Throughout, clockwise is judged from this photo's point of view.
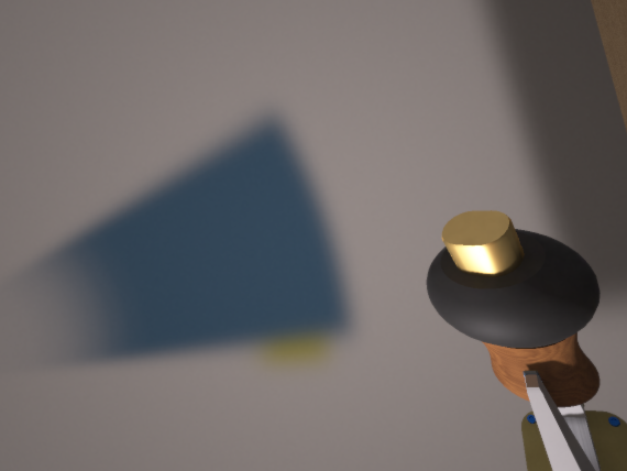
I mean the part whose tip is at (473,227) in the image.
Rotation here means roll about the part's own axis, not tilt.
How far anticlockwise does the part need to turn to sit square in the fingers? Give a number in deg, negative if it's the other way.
24.5
